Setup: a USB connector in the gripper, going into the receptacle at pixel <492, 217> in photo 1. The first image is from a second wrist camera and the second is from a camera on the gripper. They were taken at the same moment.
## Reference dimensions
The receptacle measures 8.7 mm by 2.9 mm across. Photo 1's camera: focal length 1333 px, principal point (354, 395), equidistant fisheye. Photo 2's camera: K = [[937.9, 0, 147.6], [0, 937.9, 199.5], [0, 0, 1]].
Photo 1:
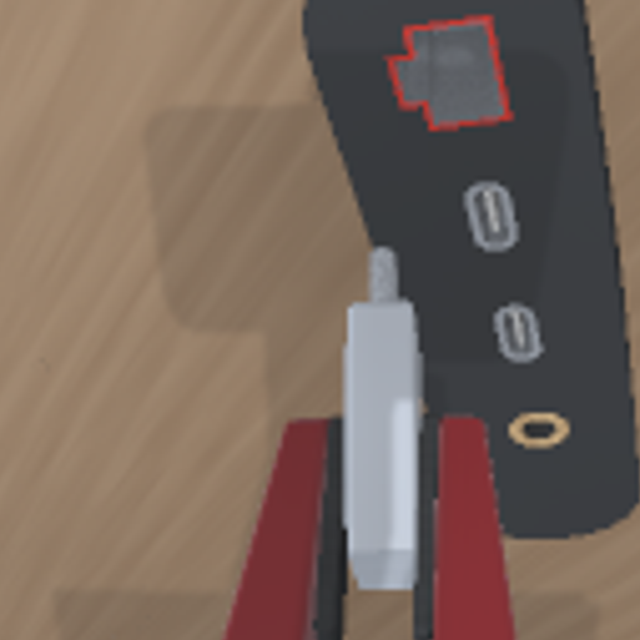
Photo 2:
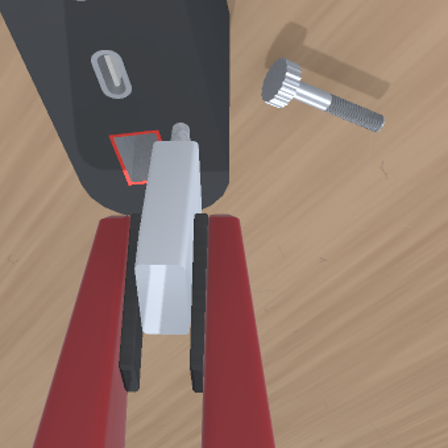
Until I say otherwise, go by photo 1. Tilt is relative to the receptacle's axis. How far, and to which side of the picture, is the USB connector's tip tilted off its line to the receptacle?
2° to the left
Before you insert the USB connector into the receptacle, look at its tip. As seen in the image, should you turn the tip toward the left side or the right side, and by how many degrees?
The right side, 2 degrees
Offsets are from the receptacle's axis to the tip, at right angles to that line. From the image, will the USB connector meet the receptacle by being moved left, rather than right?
No
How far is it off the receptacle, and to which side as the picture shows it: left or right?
11 mm to the left
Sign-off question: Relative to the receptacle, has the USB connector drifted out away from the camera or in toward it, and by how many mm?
In toward the camera, 4 mm
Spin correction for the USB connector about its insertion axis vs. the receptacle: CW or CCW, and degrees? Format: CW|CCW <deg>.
CCW 8
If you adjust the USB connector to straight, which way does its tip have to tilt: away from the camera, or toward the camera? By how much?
Away from the camera, 12 degrees
